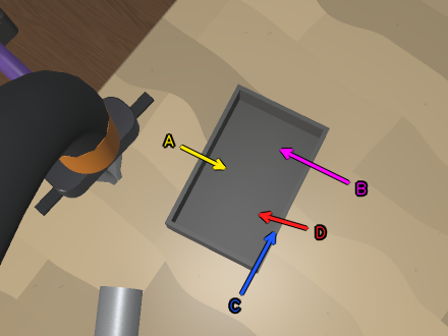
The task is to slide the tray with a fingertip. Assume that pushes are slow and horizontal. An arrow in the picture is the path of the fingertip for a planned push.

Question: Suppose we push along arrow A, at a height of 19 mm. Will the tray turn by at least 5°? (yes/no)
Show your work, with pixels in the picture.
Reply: The push goes from (181, 147) to (223, 167).
In the picture, it goes mostly right.
The center of mass is at (247, 179).
The push's line passes through the center of mass.
Pushing right, through the center of mass, slides it with almost no turn.
Answer: no
